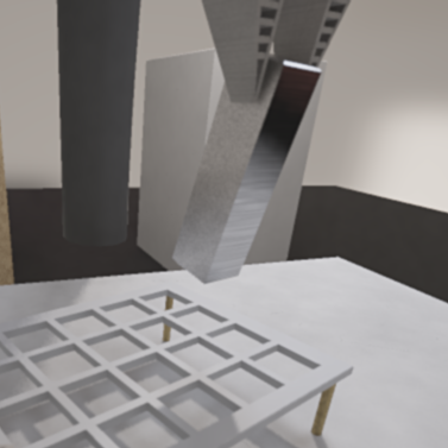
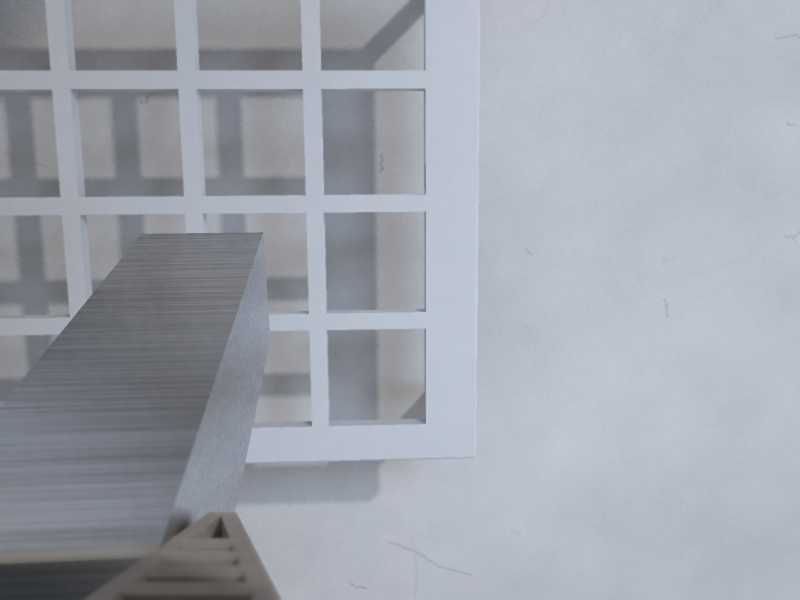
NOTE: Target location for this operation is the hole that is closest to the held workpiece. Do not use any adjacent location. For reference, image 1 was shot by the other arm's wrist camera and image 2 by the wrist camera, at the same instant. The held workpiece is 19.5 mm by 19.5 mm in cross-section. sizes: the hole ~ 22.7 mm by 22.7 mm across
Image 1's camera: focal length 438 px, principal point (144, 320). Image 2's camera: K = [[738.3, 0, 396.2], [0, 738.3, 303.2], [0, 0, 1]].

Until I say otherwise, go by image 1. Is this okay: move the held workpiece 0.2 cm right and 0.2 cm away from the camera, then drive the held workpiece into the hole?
No. Swing the held workpiece's tail end 11° left and 9° away from the camera, pivoting on its tip. Then make that move, and push it straight in.
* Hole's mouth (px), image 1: (198, 352)
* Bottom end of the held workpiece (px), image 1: (204, 268)
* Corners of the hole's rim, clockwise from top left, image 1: (163, 349), (198, 336), (235, 356), (198, 372)
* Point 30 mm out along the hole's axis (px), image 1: (206, 290)
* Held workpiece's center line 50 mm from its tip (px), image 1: (249, 141)
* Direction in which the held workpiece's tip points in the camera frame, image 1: [-0.22, 0.78, 0.58]
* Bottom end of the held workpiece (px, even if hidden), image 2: (209, 287)
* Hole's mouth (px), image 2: (256, 264)
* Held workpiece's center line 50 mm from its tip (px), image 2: (130, 461)
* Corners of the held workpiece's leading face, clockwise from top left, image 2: (147, 236), (259, 234), (266, 334), (160, 337)
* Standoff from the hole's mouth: 4.0 cm
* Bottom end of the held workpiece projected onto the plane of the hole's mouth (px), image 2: (245, 262)
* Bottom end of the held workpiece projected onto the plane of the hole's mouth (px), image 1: (194, 353)
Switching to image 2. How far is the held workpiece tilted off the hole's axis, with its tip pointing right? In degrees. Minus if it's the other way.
-1
